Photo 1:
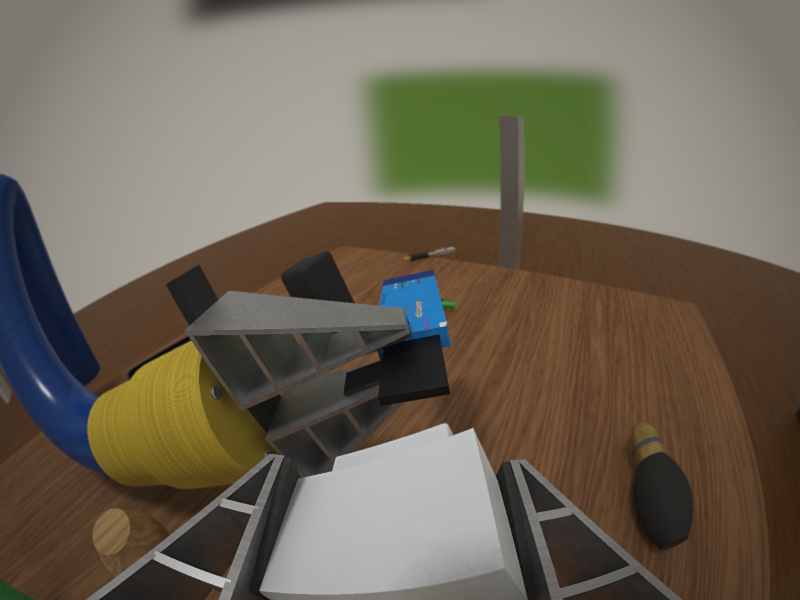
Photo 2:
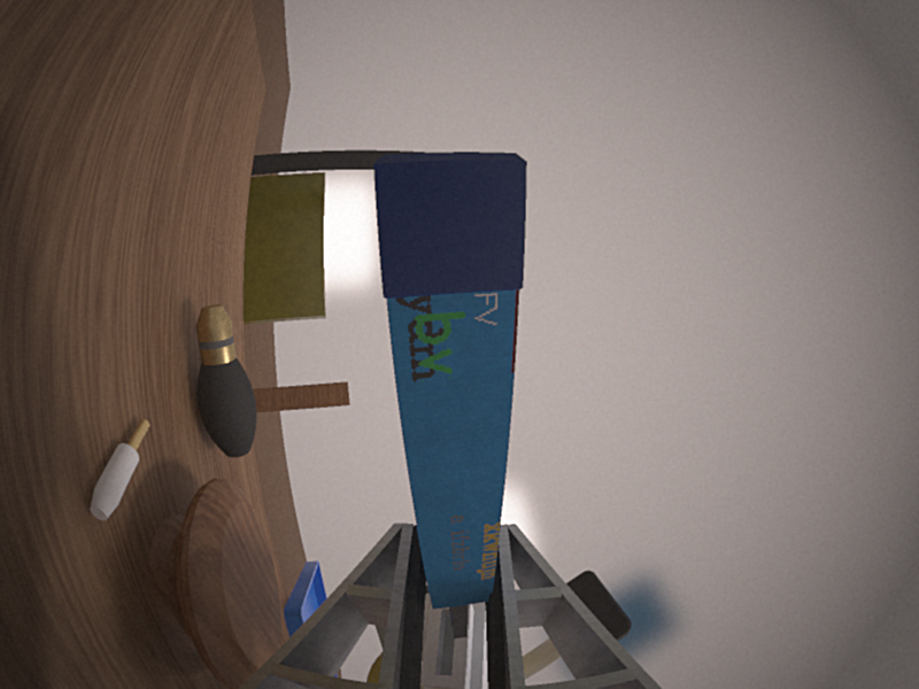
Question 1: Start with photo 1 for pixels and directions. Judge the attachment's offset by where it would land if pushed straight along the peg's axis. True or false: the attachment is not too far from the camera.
False
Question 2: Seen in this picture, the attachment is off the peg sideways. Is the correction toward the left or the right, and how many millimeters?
Toward the right, 4 mm
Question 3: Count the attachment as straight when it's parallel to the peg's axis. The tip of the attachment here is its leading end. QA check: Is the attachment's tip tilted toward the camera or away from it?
The tip is tilted 6.0° away from the camera.
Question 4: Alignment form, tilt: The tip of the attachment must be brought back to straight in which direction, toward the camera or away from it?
The tip must be brought back 6.0° toward the camera.
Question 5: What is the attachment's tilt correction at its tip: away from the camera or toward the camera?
The tip needs 6.0° toward the camera.
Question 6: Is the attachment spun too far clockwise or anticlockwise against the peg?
anticlockwise
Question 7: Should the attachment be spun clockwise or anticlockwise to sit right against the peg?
clockwise
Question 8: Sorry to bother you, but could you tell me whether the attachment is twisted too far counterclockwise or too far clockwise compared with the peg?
Counterclockwise
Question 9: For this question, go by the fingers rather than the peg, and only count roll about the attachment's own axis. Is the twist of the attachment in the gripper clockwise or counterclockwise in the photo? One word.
counterclockwise
